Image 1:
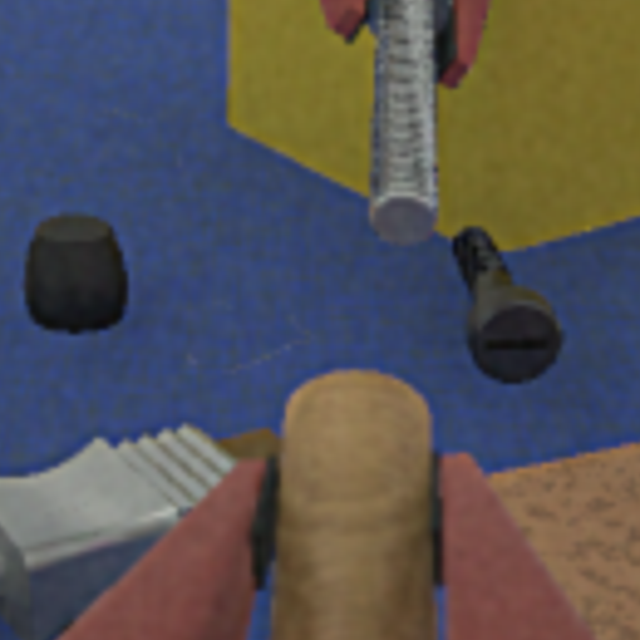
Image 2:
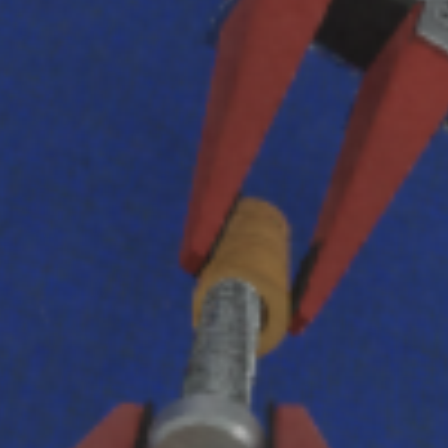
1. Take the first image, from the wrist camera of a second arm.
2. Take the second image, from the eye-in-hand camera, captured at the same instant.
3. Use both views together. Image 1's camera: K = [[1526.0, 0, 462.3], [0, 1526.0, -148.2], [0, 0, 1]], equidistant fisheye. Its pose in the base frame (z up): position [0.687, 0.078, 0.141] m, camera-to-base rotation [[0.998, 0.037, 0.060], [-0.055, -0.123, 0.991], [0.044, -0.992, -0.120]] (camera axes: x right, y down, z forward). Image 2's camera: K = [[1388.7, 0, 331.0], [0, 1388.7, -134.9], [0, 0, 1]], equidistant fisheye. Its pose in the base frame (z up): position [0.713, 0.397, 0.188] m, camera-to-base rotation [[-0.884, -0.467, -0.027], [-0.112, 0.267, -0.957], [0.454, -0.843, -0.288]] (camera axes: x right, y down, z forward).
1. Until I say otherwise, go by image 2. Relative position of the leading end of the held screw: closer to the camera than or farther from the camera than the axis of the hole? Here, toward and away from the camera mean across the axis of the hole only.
Closer
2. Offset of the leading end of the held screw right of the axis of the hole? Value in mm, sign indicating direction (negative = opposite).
-1.4
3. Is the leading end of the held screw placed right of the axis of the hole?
No
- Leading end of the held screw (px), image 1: (403, 220)
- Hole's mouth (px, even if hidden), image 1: (357, 421)
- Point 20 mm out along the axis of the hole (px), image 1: (360, 297)
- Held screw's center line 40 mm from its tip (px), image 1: (405, 39)
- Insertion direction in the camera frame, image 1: [0.04, 0.41, -0.91]
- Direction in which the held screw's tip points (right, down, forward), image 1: [0.03, 0.41, -0.91]
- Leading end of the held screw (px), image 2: (232, 304)
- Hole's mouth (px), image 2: (240, 314)
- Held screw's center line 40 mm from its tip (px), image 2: (212, 417)
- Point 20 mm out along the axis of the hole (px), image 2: (235, 359)
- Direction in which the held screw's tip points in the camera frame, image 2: [-0.01, 0.00, 1.00]
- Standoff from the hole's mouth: 23.9 mm
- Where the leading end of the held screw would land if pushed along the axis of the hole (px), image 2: (238, 255)
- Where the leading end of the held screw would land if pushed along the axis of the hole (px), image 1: (405, 365)
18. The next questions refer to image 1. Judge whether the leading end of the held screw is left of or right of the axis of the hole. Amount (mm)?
Right, 4.8 mm
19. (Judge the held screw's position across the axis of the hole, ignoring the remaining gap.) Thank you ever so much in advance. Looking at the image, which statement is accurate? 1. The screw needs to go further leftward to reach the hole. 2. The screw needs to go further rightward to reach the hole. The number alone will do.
1
